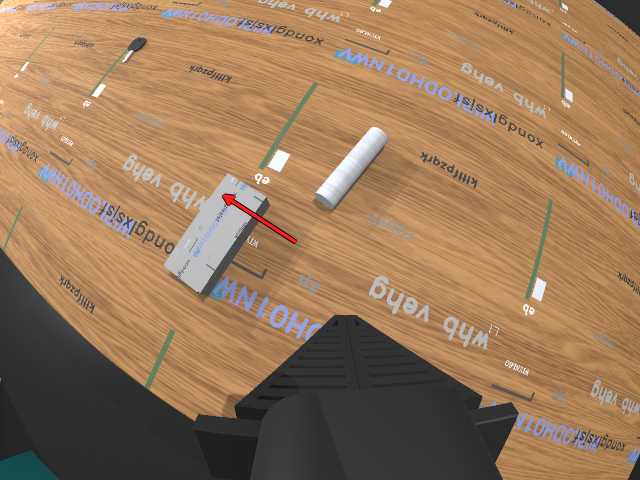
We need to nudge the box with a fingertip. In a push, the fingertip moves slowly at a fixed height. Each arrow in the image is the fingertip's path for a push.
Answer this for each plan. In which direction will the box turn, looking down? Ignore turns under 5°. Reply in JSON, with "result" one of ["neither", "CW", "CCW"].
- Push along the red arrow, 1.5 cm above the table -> {"result": "CCW"}
